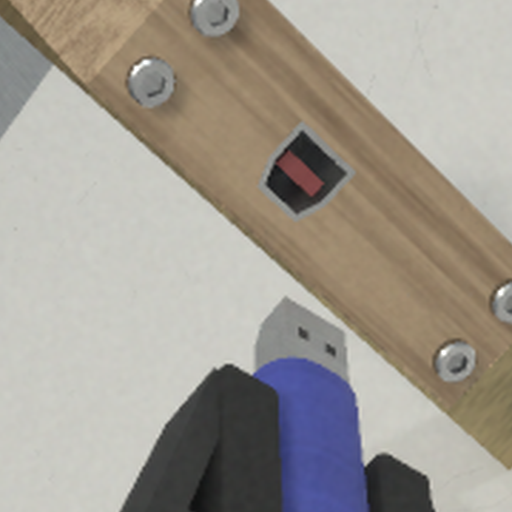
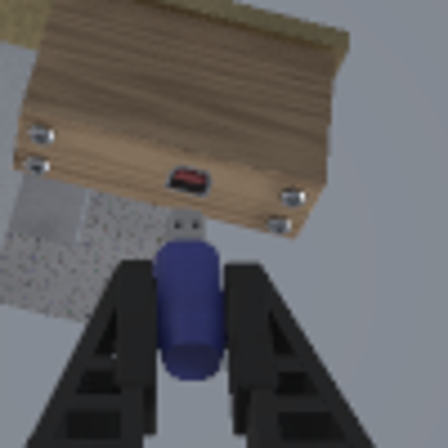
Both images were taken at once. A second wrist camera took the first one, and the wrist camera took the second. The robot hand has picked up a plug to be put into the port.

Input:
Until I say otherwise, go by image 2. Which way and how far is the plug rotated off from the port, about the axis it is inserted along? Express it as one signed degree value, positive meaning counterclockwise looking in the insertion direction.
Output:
+11.9°

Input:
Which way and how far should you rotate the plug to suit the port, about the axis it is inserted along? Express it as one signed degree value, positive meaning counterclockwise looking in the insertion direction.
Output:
-11.9°

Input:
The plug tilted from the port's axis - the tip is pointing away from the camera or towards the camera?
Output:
Away

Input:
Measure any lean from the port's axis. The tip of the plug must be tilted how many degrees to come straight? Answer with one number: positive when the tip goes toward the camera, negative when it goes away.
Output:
+19.0°

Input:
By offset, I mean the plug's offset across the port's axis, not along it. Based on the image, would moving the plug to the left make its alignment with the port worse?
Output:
No

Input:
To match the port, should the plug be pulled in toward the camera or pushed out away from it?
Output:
Pushed out

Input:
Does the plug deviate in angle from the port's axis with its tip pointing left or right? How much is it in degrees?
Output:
Left, 7.2 degrees

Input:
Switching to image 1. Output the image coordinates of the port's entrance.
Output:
(302, 175)

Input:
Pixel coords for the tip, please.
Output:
(294, 335)

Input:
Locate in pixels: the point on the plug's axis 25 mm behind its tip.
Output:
(303, 478)

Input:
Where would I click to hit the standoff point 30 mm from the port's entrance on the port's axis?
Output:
(401, 265)

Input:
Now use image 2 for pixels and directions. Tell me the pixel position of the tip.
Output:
(185, 224)

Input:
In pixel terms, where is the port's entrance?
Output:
(189, 180)

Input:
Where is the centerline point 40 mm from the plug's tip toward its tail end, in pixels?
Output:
(192, 361)

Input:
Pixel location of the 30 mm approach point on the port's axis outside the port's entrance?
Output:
(170, 293)

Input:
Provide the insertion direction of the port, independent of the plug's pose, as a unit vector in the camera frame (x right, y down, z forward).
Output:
[0.16, -0.81, 0.57]

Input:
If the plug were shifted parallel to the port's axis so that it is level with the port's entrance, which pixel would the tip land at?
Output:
(199, 140)

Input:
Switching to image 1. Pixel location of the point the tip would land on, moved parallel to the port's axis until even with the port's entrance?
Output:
(231, 263)

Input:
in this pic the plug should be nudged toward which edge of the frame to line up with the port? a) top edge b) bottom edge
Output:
a

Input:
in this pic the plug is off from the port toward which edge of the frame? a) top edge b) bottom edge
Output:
b
